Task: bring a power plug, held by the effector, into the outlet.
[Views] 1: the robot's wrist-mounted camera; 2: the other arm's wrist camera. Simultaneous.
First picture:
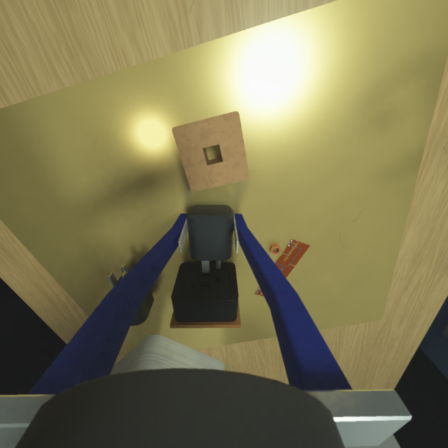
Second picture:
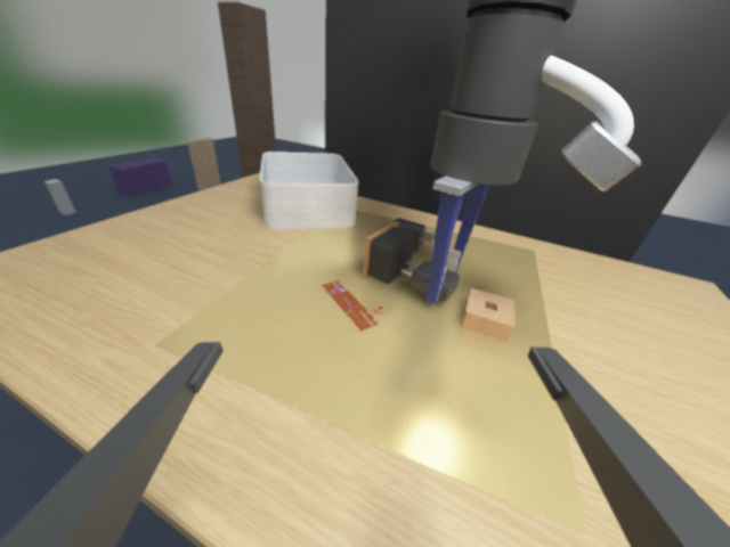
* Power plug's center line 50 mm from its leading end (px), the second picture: [445, 285]
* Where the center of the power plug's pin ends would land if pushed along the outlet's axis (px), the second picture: [399, 265]
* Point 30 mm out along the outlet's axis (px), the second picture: [423, 269]
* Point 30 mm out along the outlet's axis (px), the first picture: [210, 253]
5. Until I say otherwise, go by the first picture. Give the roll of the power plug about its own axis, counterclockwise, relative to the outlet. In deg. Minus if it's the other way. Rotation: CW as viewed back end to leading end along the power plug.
0
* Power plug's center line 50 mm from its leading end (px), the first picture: [210, 219]
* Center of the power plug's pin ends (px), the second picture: [404, 268]
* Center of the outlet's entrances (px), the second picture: [400, 259]
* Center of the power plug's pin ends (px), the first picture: [211, 267]
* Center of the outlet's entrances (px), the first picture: [211, 280]
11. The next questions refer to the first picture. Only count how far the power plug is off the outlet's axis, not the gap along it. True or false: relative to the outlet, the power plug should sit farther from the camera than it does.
False
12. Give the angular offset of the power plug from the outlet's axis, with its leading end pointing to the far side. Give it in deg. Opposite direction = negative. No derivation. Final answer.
0
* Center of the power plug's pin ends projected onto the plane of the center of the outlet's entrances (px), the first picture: [212, 273]
